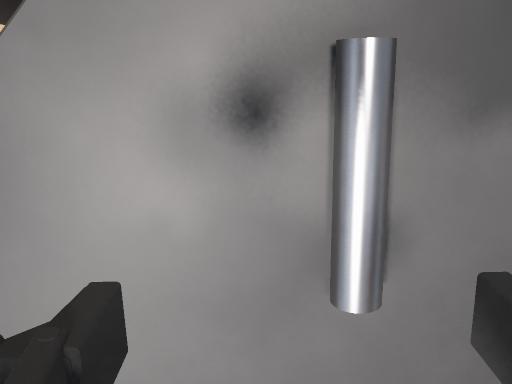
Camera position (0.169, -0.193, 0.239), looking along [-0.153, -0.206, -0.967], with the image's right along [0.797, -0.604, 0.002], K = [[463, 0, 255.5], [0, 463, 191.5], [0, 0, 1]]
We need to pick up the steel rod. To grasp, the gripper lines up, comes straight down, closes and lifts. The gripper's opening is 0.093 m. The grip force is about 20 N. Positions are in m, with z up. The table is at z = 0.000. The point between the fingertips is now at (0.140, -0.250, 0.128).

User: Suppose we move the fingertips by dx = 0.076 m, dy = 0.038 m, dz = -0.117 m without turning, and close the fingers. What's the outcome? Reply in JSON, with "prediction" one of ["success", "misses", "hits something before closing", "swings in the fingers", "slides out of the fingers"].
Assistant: {"prediction": "swings in the fingers"}

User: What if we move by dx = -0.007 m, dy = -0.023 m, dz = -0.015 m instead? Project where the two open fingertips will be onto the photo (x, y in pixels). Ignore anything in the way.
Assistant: (168, 357) and (468, 350)

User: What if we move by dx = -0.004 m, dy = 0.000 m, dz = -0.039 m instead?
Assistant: (147, 265) and (412, 258)

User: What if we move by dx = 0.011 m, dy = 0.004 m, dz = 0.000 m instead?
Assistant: (146, 285) and (501, 276)

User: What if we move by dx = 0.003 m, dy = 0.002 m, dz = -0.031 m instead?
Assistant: (153, 260) and (435, 253)

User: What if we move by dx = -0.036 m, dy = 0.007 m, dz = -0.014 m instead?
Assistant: (34, 342) and (338, 335)

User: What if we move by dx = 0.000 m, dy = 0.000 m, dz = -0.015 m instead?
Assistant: (138, 291) and (449, 283)
